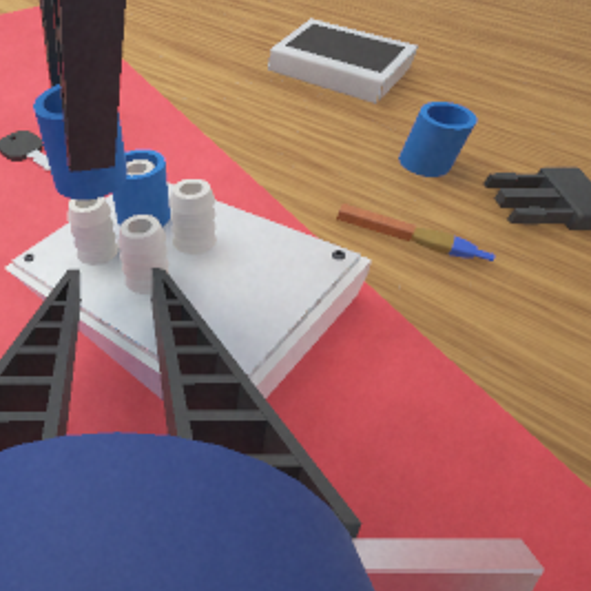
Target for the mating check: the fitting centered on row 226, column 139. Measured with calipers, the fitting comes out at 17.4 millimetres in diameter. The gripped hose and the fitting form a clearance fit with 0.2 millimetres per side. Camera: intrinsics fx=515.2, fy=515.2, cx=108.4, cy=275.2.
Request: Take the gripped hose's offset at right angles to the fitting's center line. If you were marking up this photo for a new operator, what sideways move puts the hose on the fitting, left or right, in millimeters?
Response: Right, 13.0 mm
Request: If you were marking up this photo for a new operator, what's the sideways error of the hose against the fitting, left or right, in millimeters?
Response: Left, 13.0 mm
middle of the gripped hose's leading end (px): (91, 178)
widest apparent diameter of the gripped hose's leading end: 74 px
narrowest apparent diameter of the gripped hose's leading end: 42 px
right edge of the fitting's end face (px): (159, 222)
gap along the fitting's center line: 23.6 mm
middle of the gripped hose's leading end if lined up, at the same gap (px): (130, 166)
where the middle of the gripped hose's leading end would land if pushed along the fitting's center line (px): (103, 237)
